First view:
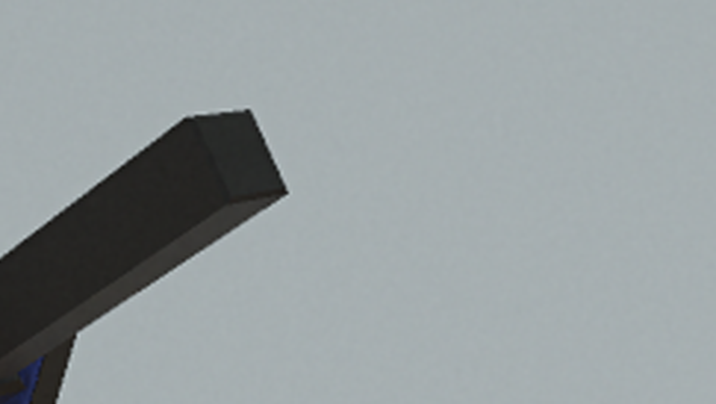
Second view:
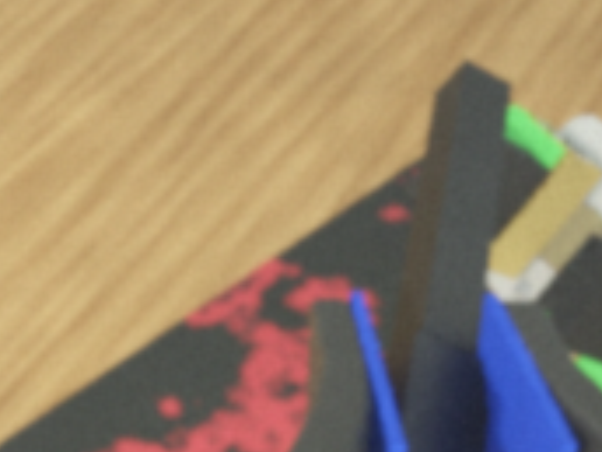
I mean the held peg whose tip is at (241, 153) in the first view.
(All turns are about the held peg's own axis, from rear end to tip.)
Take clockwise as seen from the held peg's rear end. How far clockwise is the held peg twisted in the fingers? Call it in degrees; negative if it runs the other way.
24
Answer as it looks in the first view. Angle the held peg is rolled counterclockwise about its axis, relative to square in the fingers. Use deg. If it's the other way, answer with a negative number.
24
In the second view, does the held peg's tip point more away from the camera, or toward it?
Away
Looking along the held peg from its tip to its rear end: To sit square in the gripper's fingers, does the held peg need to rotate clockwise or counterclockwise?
Clockwise
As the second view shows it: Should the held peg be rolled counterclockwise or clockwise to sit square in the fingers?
Counterclockwise
